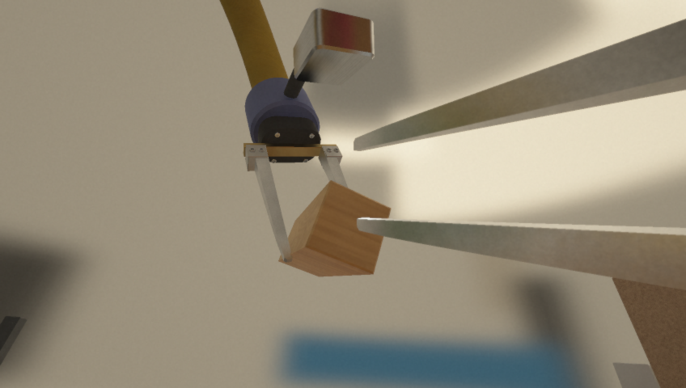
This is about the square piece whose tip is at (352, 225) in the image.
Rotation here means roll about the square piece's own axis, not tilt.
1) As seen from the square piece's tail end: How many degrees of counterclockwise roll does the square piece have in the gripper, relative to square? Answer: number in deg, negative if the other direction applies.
30

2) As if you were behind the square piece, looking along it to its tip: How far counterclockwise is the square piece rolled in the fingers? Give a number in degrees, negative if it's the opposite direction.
30
